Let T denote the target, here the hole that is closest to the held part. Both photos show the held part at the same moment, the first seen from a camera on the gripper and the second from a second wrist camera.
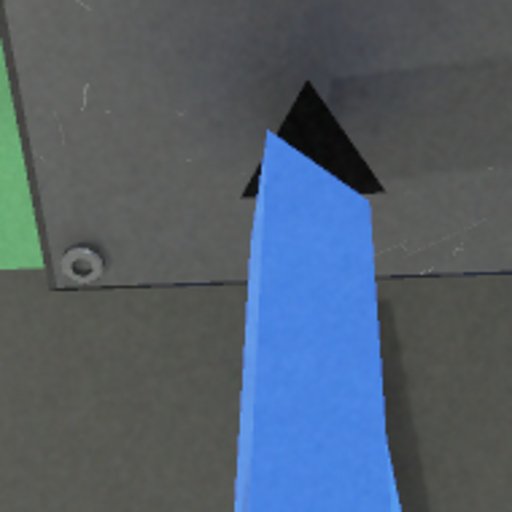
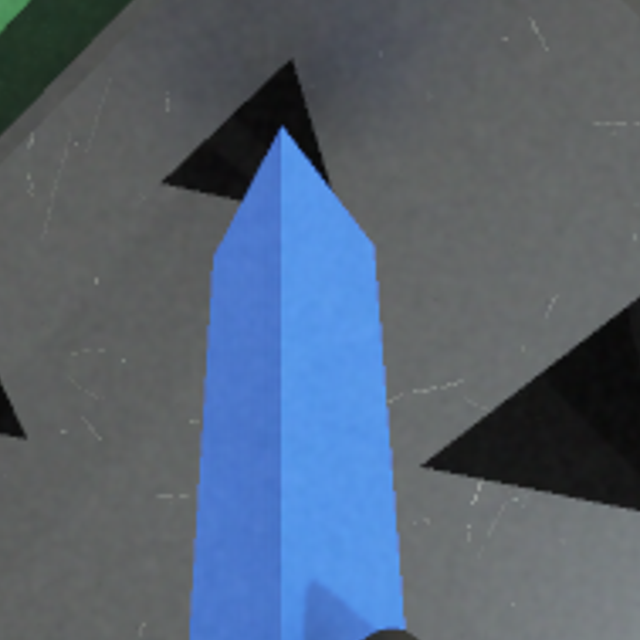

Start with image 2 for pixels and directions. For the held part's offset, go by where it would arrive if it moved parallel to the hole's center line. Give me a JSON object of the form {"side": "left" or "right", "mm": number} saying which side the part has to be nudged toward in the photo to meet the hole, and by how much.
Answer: {"side": "left", "mm": 2.3}
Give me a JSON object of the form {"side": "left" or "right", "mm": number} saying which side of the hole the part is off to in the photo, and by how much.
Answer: {"side": "right", "mm": 2.3}
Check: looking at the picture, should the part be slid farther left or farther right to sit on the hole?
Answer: Farther left
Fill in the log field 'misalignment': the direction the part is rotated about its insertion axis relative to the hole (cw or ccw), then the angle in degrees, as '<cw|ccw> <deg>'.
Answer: ccw 19
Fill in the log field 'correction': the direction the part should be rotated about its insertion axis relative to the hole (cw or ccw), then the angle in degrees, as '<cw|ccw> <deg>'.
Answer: cw 19
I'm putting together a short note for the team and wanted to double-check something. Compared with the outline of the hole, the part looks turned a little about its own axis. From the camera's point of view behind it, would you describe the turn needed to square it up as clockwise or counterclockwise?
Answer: Clockwise
